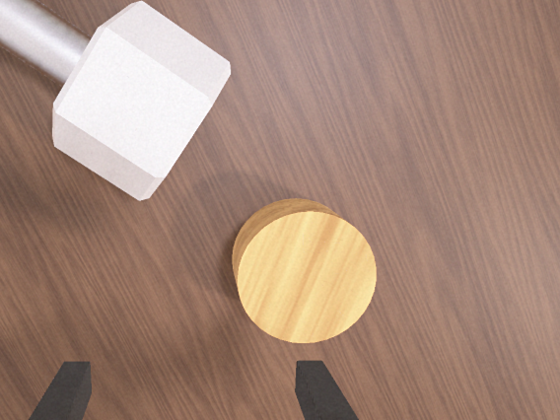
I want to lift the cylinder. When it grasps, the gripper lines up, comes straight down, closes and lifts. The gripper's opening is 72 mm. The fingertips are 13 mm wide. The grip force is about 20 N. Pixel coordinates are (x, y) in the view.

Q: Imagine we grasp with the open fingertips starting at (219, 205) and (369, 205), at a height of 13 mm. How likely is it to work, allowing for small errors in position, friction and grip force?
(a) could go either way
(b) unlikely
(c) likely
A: b
